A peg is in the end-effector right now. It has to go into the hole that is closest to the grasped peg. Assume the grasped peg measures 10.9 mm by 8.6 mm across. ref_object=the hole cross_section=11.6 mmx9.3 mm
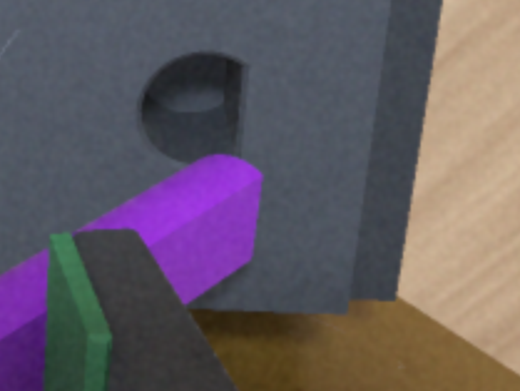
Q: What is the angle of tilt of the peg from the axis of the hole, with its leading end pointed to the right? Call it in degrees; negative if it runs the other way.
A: 33
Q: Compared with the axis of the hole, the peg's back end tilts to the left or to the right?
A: left
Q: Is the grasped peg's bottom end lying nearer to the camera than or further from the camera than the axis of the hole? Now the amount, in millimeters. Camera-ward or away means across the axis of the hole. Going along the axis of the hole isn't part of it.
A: further, 8 mm
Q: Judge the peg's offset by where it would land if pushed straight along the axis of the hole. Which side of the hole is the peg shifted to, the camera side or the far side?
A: The far side, 8 mm.
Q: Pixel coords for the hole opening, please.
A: (202, 112)
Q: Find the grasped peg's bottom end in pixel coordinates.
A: (227, 208)
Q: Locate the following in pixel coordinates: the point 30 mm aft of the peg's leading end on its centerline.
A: (41, 326)
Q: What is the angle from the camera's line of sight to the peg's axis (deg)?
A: 36°
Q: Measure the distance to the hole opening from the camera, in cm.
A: 14.7 cm
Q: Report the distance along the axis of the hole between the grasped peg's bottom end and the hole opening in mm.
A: 5 mm
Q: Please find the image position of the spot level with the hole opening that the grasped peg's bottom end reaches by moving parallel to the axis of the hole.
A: (223, 186)
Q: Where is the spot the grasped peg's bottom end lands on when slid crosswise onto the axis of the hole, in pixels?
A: (206, 133)
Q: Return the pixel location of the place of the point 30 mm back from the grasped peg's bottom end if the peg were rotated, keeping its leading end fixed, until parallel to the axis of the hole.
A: (260, 374)
